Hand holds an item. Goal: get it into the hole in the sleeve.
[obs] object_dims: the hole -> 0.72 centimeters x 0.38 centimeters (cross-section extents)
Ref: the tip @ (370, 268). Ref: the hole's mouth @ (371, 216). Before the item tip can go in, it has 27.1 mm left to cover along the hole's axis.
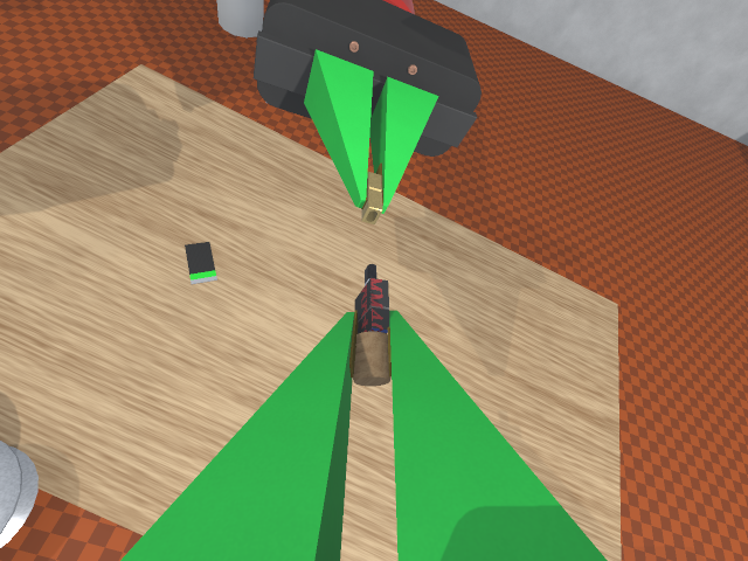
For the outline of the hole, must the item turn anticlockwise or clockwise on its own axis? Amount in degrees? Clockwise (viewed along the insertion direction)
clockwise, 0.2°

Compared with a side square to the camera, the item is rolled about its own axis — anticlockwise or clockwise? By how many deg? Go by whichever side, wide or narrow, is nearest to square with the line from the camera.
clockwise, 20.3°

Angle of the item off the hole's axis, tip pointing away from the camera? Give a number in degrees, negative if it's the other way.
-3.5

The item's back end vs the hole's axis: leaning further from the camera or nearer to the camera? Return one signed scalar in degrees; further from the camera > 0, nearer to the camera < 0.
+3.5

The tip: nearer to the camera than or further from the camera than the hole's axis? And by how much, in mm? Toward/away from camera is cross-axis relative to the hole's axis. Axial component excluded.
further, 1.0 mm

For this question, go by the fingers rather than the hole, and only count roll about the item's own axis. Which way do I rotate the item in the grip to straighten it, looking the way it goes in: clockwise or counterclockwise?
counterclockwise

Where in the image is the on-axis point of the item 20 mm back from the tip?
(371, 313)

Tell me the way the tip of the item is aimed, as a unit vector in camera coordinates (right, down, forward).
[-0.02, -0.87, 0.49]

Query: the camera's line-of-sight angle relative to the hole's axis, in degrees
46.8°

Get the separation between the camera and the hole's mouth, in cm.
16.1 cm

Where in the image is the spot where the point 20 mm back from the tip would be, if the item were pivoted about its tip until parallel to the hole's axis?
(370, 312)

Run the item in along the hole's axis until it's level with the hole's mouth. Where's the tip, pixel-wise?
(370, 218)
